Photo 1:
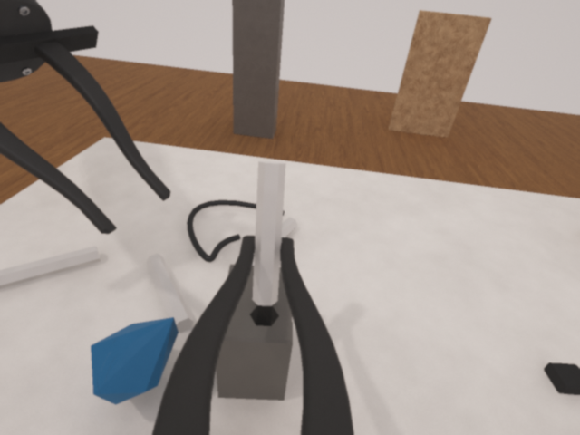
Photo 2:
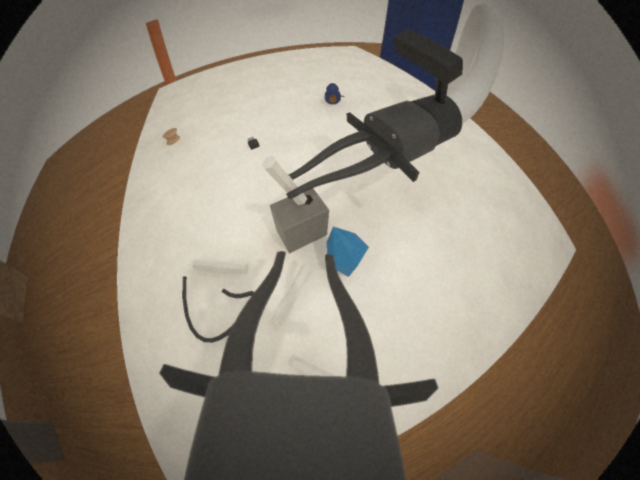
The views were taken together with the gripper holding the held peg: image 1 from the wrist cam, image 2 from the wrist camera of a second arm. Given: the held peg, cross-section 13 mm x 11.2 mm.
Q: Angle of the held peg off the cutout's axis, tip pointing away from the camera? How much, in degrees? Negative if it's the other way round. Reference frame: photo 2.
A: 10
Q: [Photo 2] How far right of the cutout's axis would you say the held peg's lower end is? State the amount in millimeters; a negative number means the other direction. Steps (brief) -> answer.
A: Tip at [301, 199], cutout at [306, 199]
Gap along the axis ≈ 4.1 mm
Pushed straight in, it lands at [301, 202]
Its miss has a component of 5.2 px left
Scale that way ≈ 0.94 px/mm
Offset = 5.2 / 0.94 = 5.5 mm
Answer: -5.5
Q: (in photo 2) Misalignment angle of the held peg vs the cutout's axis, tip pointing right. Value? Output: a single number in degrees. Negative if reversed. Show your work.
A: Tip at [301, 199]
50 mm back along its center line: [280, 175]
If it were straight, that would be at [298, 164]
The difference has a component of 19.0 px left
At about 1.16 px/mm, that's 19.0 / 1.16 = 16.4 mm
Its tail end leans asin(16.4 / 50) = 19° that way, so its tip points right
Answer: 19
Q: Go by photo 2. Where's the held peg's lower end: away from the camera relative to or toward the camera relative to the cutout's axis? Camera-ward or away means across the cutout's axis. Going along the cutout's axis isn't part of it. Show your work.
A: Photo 2: tip at [301, 199], cutout at [306, 199]
Photo 1: tip at [265, 300], cutout at [264, 315]
Let g be the gap along the axis, d the offset away from photo 2's camera, and s the offset to the right in photo 2
s ≈ -5.5 mm
In photo 2 it looks 0.3 mm out along the axis: 0.62 g + 0.78 d + 0.01 s = 0.3
In photo 1 it looks 7.4 mm out along the axis: 0.63 g - 0.33 d - 0.71 s = 7.4
Solving: g = 4.1 mm, d = -2.8 mm
Answer: toward
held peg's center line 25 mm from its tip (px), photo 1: [267, 254]
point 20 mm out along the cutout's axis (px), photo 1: [266, 287]
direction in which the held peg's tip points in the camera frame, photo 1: [-0.06, 0.97, 0.23]
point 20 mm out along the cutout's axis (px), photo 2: [305, 187]
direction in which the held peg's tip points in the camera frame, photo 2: [0.29, 0.27, 0.92]
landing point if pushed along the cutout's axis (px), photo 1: [264, 305]
